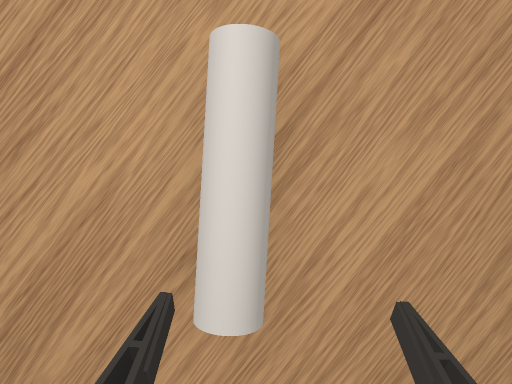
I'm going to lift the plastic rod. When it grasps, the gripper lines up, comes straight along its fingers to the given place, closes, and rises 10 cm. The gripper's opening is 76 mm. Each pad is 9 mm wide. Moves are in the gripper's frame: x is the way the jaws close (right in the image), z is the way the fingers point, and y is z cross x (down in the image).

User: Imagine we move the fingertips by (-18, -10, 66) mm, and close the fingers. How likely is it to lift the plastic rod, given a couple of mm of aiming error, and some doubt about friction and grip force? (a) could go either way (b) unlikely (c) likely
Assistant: c
